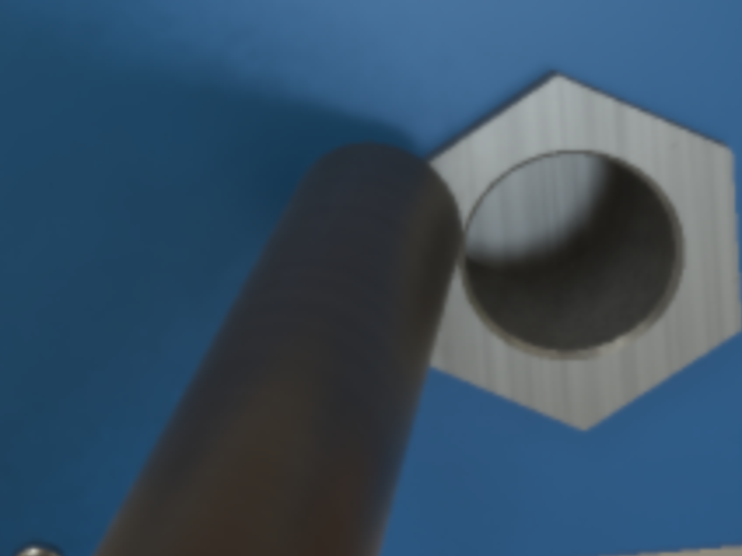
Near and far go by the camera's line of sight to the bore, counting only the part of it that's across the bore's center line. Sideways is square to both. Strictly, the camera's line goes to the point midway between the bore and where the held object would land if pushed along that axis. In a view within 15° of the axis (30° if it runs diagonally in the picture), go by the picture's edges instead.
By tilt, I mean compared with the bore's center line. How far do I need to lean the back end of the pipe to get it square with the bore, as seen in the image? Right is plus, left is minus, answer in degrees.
15°

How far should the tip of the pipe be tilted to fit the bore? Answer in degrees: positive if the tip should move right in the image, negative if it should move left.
-15°

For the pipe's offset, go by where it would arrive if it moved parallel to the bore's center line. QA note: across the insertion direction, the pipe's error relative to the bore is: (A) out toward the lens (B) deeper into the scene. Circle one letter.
A

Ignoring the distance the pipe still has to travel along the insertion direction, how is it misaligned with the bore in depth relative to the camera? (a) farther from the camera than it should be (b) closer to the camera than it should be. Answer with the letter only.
b

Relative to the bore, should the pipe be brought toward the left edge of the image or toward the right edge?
It should be brought toward the right edge.
